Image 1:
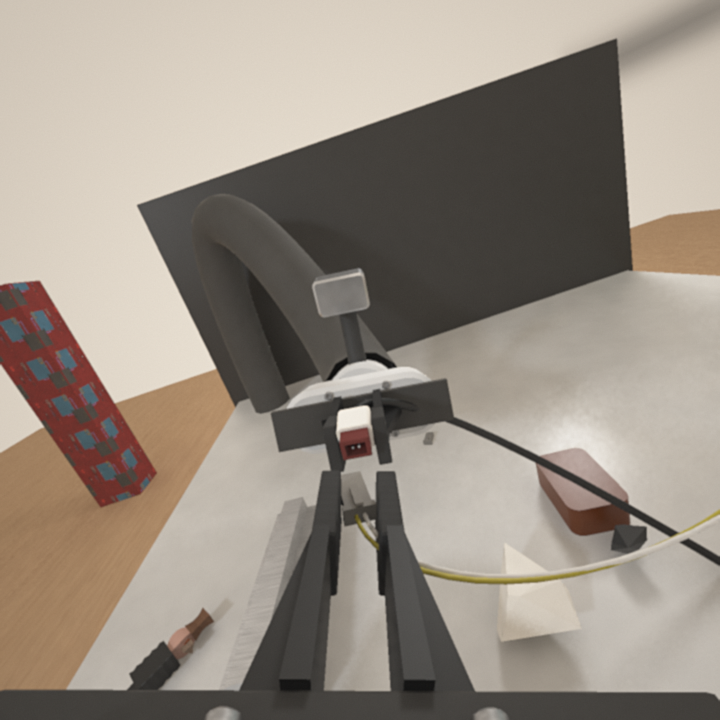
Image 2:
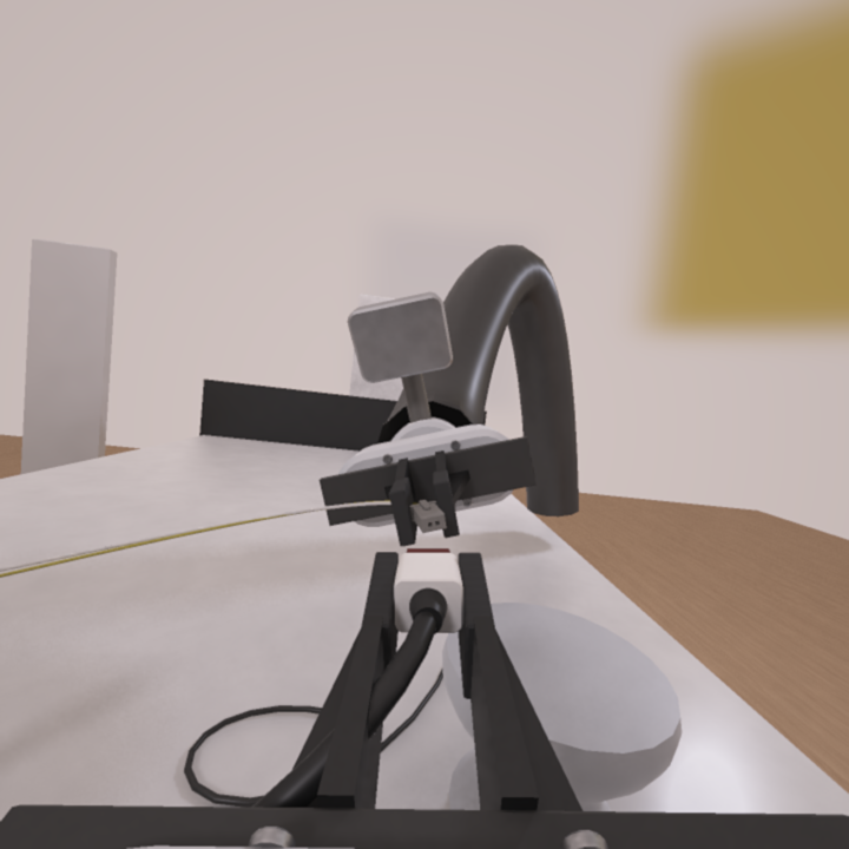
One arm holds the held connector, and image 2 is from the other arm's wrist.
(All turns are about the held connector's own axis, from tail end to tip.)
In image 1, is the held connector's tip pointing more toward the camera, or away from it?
away

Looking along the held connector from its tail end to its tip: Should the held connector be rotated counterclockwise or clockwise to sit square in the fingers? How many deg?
clockwise, 3.9°

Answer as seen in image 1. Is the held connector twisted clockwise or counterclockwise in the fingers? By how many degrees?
counterclockwise, 3.9°
